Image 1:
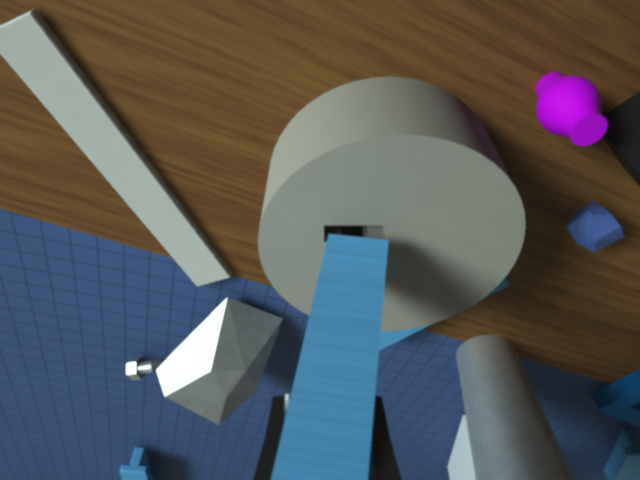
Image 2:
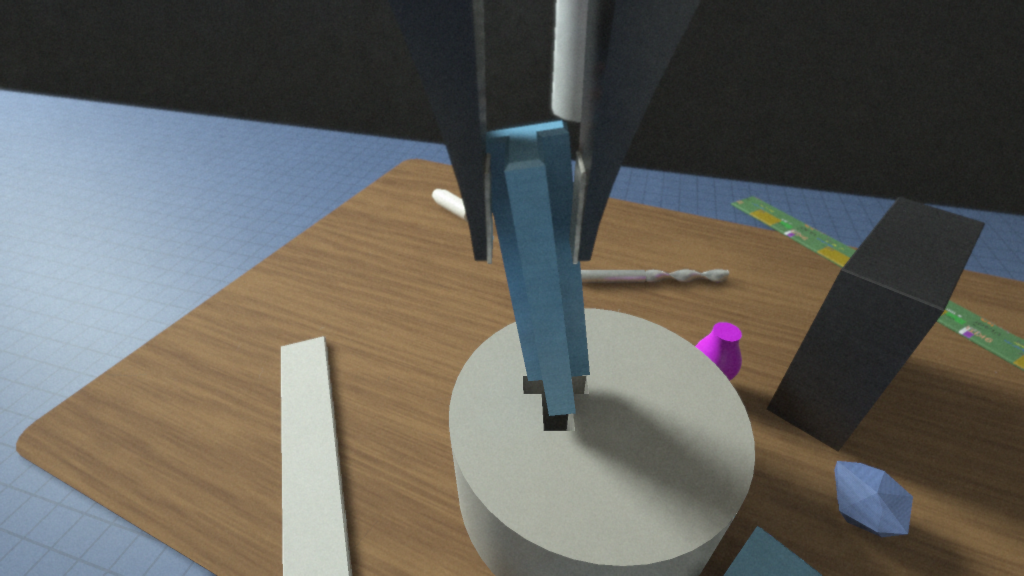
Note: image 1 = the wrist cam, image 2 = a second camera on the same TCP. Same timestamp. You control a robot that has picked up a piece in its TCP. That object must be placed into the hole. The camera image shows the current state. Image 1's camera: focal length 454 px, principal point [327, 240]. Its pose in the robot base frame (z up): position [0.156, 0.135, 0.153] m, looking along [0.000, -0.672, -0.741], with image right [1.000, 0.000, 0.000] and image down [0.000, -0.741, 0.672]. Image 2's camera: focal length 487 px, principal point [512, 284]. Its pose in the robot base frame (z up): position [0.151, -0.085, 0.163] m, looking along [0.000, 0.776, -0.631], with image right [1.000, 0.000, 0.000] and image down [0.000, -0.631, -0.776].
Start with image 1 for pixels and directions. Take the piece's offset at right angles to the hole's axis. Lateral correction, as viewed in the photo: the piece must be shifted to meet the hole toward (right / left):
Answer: Left
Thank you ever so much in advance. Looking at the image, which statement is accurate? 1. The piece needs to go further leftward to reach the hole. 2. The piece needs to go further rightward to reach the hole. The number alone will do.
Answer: 1
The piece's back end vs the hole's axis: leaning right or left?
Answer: left
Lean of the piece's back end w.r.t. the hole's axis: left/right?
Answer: left
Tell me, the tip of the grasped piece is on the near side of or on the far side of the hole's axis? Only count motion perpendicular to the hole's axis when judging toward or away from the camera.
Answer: near side
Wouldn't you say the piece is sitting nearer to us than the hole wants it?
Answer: Yes
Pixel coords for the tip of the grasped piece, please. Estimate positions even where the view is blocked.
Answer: [357, 256]
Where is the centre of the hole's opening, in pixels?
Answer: [354, 248]
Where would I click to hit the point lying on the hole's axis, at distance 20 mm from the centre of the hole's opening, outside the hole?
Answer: [356, 288]
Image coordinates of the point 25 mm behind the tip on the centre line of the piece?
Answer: [349, 309]
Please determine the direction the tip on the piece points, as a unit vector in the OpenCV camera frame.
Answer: [0.16, -0.66, 0.73]
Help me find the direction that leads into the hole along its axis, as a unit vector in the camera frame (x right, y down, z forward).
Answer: [0.00, -0.67, 0.74]
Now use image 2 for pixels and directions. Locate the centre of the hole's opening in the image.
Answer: [556, 402]
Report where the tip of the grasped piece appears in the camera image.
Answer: [560, 390]
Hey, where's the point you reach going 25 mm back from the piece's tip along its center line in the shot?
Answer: [552, 338]
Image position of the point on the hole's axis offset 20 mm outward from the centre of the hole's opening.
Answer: [560, 362]
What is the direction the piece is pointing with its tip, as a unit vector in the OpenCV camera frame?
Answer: [0.16, 0.77, 0.62]
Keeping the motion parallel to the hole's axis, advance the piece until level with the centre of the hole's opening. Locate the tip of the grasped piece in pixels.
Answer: [559, 399]
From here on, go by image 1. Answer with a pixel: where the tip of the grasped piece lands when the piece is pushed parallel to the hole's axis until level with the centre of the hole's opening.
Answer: [356, 246]
